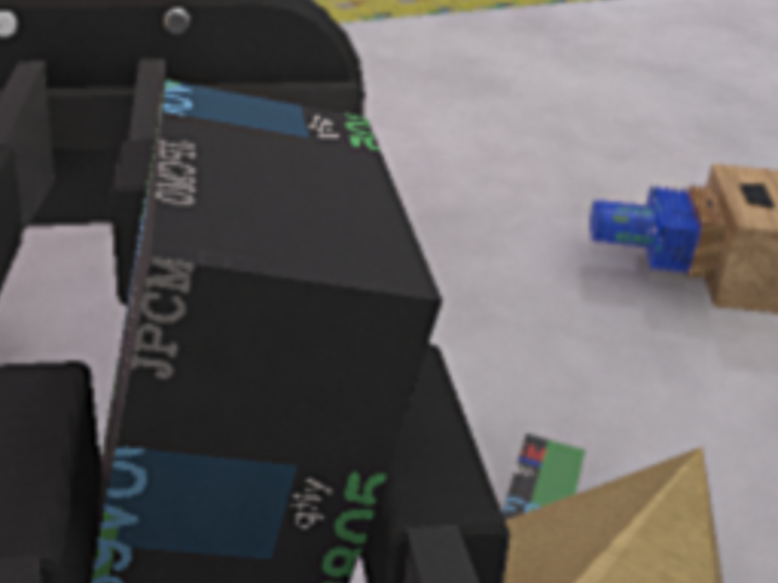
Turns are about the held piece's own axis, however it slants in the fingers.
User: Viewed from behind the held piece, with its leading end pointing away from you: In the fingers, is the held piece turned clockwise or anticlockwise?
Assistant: Clockwise
